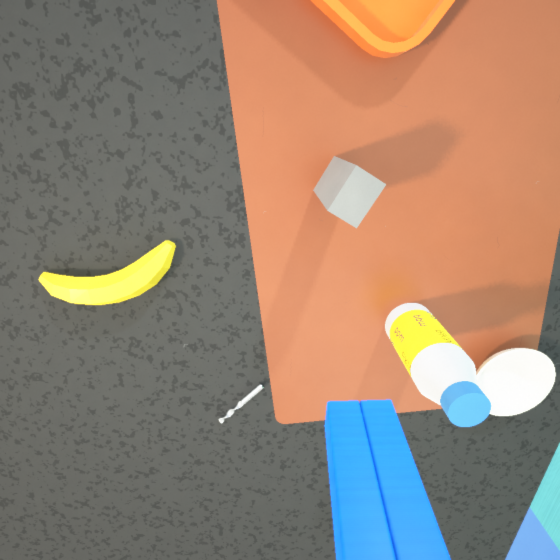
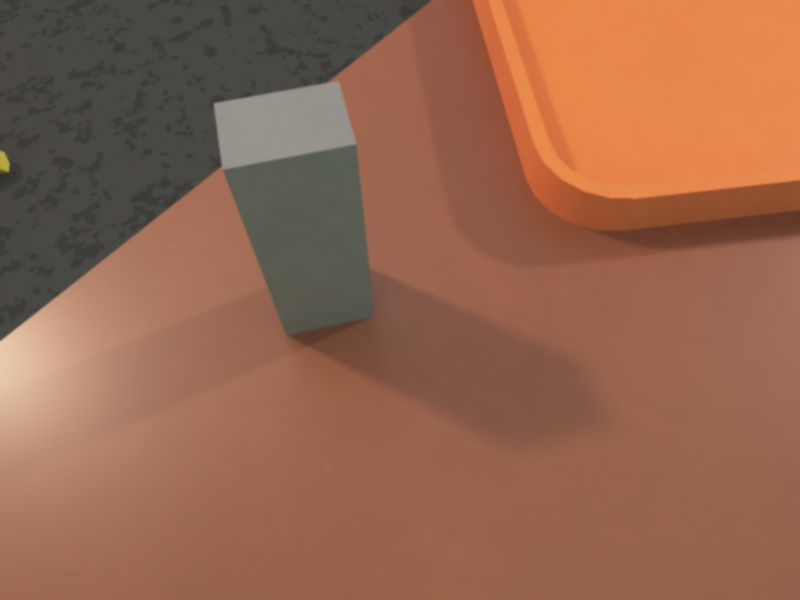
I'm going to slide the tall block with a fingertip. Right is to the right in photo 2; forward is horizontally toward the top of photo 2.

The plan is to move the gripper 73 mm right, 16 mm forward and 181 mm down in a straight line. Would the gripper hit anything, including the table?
Yes
